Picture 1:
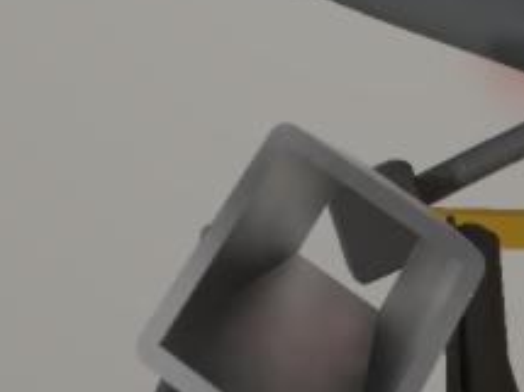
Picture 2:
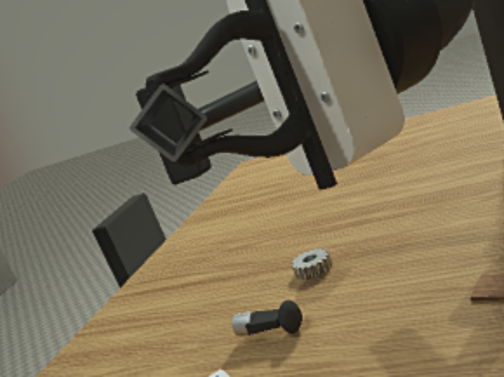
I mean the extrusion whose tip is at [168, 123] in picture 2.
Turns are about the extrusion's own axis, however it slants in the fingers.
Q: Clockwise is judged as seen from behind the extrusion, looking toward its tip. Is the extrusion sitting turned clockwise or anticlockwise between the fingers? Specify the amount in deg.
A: 31° clockwise

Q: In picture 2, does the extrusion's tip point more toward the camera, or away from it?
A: toward

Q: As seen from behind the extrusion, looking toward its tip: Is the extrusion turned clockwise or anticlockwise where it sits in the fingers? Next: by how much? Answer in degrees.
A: 31° clockwise

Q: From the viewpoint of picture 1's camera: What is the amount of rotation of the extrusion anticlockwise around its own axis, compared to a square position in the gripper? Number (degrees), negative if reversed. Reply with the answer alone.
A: -31

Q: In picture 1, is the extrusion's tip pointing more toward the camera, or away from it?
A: away
